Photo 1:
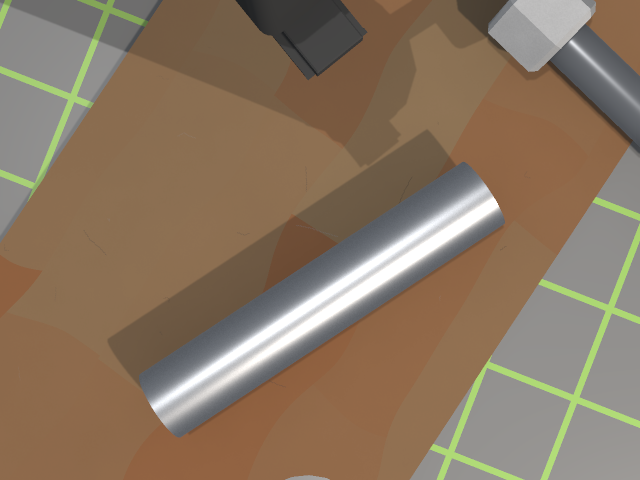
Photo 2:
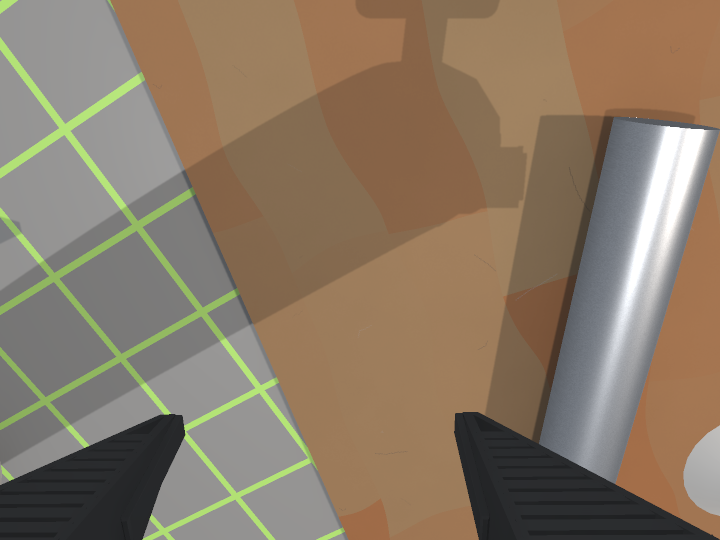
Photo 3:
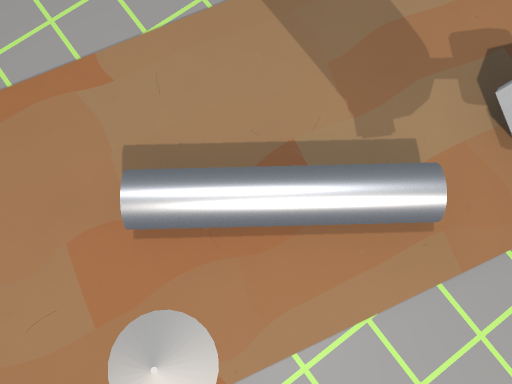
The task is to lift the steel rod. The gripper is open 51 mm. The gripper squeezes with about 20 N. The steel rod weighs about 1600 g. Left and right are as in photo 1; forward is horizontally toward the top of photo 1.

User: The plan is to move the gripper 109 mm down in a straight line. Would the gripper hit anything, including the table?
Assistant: No.
